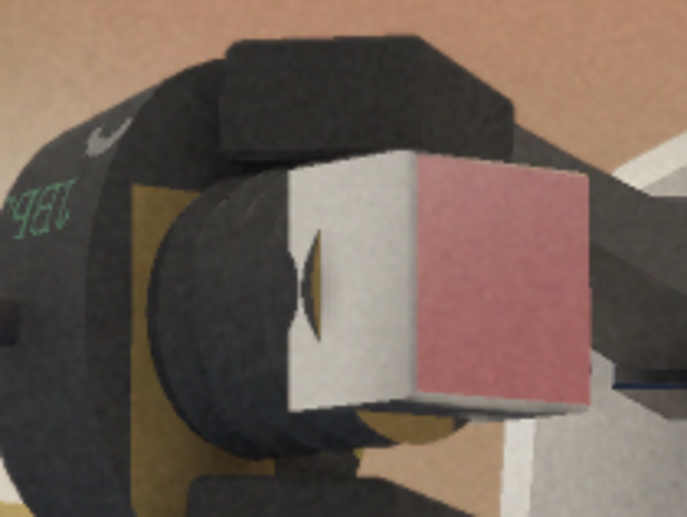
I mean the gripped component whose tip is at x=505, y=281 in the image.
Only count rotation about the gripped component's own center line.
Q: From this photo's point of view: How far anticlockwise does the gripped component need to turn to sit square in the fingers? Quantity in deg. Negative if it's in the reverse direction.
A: -6
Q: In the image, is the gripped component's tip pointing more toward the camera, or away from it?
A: toward
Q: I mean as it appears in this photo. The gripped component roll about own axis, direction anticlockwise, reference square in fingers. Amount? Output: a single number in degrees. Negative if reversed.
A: 6
